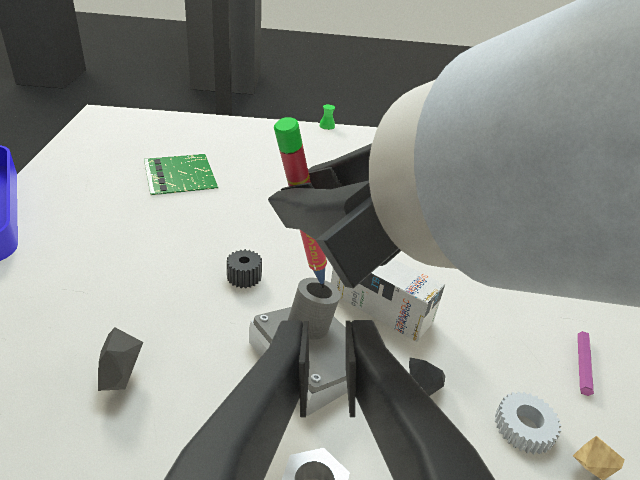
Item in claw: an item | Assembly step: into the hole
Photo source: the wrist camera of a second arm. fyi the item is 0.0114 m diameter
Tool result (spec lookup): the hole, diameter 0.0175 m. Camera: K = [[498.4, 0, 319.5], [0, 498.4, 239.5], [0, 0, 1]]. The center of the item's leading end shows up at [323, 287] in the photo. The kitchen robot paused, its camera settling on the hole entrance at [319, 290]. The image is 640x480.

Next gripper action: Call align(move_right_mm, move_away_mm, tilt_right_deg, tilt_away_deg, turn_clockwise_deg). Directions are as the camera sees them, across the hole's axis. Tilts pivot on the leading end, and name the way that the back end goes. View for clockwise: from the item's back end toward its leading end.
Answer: align(-1.8, 0.7, 18, 27, 0)
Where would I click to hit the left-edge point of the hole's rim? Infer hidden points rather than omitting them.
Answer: [306, 286]
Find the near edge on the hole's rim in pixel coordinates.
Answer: [317, 297]
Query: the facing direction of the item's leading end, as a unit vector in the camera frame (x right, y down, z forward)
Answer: [0.14, 0.64, 0.76]
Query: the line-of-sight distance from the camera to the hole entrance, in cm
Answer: 32.5 cm
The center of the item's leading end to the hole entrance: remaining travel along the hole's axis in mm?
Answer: 3.5 mm
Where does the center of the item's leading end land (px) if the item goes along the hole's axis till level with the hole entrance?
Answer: [321, 291]
